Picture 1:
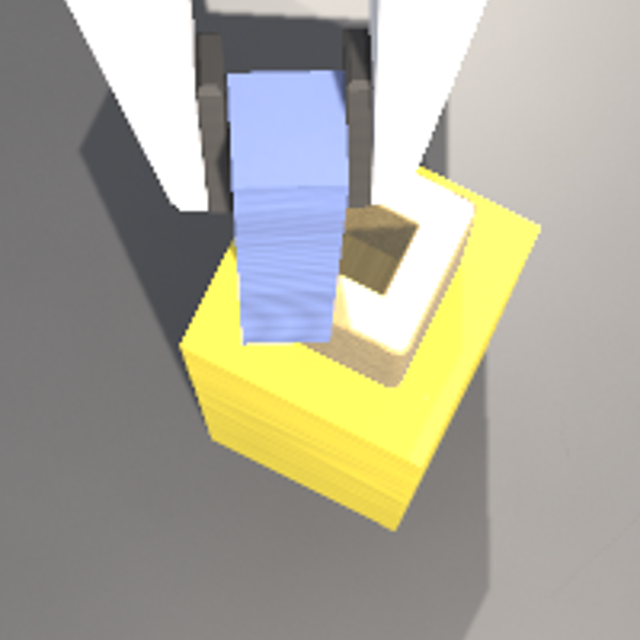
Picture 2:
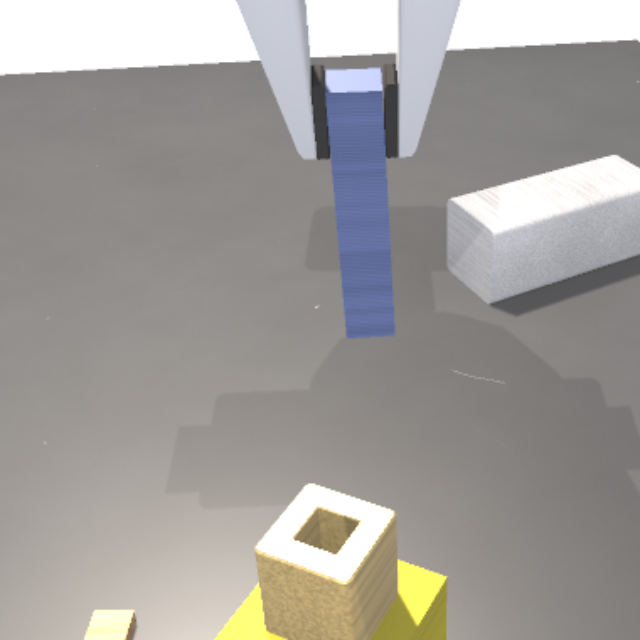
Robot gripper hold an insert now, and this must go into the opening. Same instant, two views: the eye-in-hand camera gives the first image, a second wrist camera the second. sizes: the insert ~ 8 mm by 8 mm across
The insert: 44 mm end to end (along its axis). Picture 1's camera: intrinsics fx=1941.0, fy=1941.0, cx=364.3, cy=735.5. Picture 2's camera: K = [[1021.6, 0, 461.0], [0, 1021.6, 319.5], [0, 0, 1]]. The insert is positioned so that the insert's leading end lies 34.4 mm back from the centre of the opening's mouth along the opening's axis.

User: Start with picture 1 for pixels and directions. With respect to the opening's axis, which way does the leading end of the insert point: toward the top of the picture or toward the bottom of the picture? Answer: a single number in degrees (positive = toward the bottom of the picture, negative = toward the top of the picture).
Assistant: 2.7
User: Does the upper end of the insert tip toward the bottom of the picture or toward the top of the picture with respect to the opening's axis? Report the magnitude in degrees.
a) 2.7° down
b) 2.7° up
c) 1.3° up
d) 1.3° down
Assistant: b
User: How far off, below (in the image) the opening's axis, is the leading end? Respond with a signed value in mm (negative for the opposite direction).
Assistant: 14.1
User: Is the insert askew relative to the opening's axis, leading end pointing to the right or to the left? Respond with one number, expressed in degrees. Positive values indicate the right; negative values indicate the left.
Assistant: -1.3
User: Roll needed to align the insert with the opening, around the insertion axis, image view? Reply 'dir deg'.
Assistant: cw 29.1
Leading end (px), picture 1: (283, 299)
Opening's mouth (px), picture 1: (365, 242)
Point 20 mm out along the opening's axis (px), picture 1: (371, 190)
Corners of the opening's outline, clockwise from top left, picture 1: (348, 189), (418, 224), (383, 295), (312, 259)
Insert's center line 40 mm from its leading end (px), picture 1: (287, 147)
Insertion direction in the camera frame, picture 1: [-0.03, 0.00, 1.00]
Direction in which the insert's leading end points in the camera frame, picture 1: [-0.05, 0.05, 1.00]
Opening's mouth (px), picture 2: (326, 529)
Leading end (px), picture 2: (370, 322)
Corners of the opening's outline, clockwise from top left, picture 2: (318, 506), (360, 521), (336, 553), (292, 538)
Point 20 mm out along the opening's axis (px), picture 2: (320, 443)
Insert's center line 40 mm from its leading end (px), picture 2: (355, 103)
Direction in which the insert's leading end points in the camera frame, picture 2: [0.00, 0.80, 0.60]
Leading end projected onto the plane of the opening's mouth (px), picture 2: (376, 474)
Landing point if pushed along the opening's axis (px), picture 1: (288, 370)
